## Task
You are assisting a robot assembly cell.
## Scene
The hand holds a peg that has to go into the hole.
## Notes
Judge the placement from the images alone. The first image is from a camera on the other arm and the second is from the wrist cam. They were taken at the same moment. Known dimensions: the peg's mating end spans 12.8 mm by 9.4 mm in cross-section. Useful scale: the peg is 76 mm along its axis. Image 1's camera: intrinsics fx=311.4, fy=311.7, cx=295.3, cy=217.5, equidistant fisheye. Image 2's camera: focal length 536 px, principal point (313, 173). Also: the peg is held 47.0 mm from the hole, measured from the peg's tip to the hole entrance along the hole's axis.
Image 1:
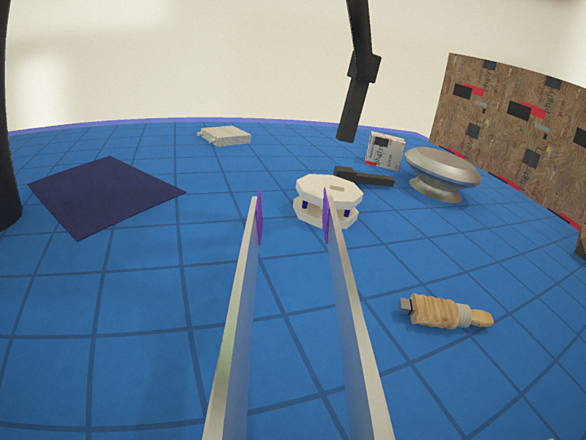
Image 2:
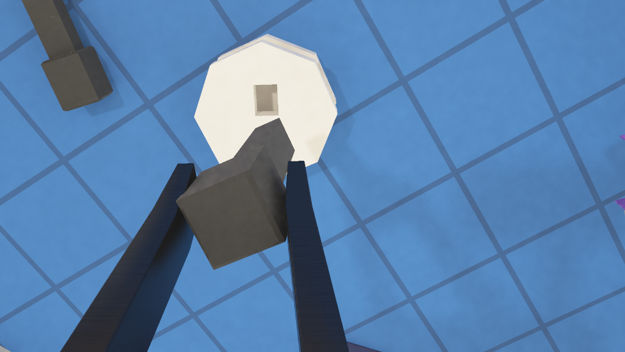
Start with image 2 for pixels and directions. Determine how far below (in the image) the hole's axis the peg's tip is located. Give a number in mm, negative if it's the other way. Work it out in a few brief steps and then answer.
Tip at (275, 139), hole at (266, 100)
Gap along the axis ≈ 47.0 mm
Pushed straight in, it lands at (283, 106)
Its miss has a component of 5.5 px toward the bottom of the picture
Scale that way ≈ 2.27 px/mm
Offset = 5.5 / 2.27 = 2.4 mm
Answer: +2.4
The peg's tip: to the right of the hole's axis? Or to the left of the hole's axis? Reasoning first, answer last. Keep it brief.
Tip at (275, 139), hole at (266, 100)
Gap along the axis ≈ 47.0 mm
Pushed straight in, it lands at (283, 106)
Its miss has a component of 17.7 px right
Scale that way ≈ 2.31 px/mm
Offset = 17.7 / 2.31 = 7.7 mm
Answer: right
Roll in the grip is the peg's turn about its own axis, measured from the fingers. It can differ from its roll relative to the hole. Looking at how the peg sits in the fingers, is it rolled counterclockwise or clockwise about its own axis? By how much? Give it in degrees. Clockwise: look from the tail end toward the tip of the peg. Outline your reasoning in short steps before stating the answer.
Across its tip, its midline runs from (267, 122) to (283, 155)
Square in the fingers, that would run from (274, 121) to (276, 156)
So it's rolled about 23° counterclockwise
Answer: 23° counterclockwise
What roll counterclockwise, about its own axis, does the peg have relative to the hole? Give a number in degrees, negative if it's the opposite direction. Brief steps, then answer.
Across its tip, its midline runs from (267, 122) to (283, 155)
Matched to the hole, that would run from (274, 121) to (276, 156)
So it's rolled about 23° counterclockwise
Answer: +23
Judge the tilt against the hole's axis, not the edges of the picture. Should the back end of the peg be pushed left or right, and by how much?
Right, 3°
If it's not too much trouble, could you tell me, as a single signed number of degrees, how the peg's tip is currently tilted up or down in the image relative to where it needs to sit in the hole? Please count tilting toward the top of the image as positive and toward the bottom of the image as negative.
-4°
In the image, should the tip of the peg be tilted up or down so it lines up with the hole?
up
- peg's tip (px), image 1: (344, 140)
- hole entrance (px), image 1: (337, 188)
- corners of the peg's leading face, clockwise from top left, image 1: (335, 137), (348, 140), (353, 143), (339, 140)
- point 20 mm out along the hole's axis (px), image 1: (341, 168)
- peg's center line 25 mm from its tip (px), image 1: (351, 112)
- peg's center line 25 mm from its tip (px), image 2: (264, 158)
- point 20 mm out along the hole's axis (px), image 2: (261, 112)
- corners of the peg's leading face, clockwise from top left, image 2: (255, 128), (279, 117), (295, 150), (271, 160)
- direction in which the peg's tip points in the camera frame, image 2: [0.06, -0.30, 0.95]
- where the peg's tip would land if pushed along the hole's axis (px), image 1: (333, 191)
